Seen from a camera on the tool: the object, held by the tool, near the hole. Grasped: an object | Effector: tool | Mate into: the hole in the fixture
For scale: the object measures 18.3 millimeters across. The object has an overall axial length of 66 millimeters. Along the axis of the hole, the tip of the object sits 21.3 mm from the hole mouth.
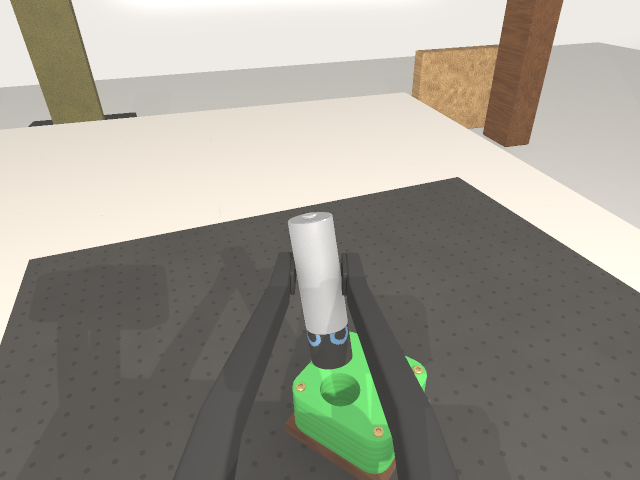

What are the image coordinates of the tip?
(332, 358)
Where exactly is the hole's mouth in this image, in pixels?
(340, 389)
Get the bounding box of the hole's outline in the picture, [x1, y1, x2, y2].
[320, 373, 360, 406]
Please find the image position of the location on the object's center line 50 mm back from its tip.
(315, 252)
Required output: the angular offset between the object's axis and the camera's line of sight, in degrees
59°
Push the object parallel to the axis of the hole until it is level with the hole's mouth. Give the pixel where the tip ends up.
(332, 390)
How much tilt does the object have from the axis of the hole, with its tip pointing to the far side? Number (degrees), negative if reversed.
-16
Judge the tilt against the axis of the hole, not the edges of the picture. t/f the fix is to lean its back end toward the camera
true
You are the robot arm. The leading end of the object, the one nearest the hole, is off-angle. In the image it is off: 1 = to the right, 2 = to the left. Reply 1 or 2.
1
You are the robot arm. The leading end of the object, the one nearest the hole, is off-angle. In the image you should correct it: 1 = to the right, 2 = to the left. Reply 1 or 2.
2
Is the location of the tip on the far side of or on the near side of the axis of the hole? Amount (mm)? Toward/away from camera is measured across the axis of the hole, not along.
near side, 0.6 mm
